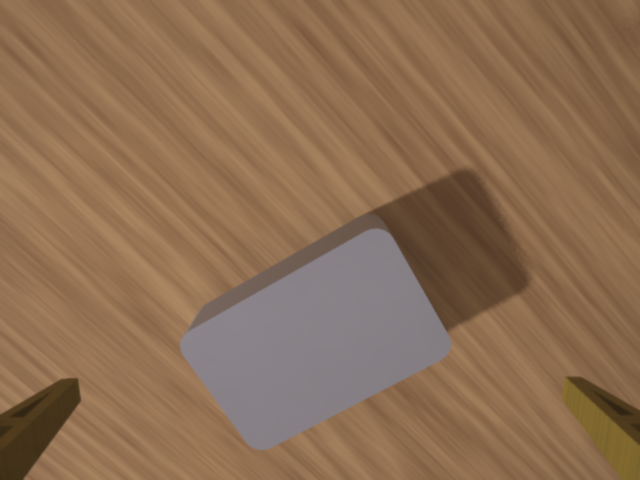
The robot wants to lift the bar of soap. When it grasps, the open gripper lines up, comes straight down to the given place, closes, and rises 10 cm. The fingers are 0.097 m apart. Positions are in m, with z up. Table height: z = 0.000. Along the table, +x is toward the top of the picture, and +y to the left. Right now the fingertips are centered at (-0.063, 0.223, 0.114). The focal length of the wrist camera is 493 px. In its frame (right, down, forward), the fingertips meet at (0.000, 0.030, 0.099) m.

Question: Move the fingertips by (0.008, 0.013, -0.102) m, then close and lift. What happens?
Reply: It slips out as the fingers close.

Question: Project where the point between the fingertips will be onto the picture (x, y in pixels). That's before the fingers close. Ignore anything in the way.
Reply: (288, 230)
